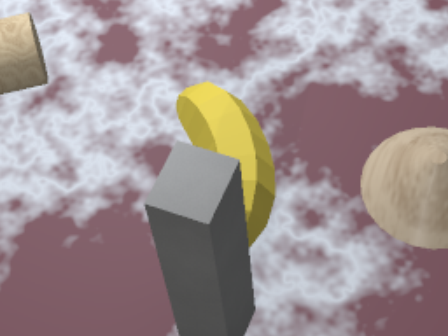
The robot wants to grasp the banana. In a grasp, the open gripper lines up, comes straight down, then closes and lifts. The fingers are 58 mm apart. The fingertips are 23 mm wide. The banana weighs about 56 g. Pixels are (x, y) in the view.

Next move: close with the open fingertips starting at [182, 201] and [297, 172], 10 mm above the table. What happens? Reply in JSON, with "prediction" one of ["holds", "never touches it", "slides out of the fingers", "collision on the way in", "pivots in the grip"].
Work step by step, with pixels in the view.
Way in: clear.
The fingers overlap it by 21 mm from their tips.
Width at the pads: 36 mm
Once gripped, the pads press on it head-on.
Weight: about 56 g
Center of mass: [228, 155], 17 mm horizontally from the middle of where it's gripped
The pads can hold that.
Answer: {"prediction": "holds"}
